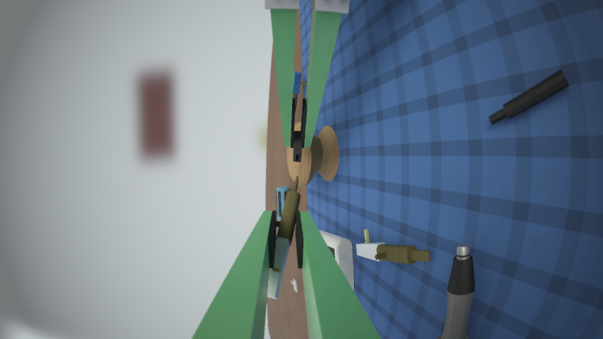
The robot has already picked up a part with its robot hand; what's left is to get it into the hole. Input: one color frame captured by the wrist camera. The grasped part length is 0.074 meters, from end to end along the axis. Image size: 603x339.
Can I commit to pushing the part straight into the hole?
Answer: Not yet. Swing the part's tail end 11° right, pivoting on its tip. Twist it 4° clockwise, as seen from its tail end. Move the part 3 mm away from the camera. Then push it straight in.
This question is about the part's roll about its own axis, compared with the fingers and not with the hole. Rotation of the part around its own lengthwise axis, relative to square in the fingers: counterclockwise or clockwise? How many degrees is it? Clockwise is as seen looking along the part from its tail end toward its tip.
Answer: Can't tell exactly from this view: somewhere between 28° clockwise and 15° counterclockwise. I'd look again from closer, or from another side.
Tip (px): [297, 178]
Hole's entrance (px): [297, 157]
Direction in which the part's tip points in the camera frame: [0.16, -0.77, 0.62]
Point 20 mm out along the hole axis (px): [297, 180]
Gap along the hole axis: 20 mm
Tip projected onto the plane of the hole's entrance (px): [297, 154]
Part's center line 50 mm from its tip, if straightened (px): [299, 254]
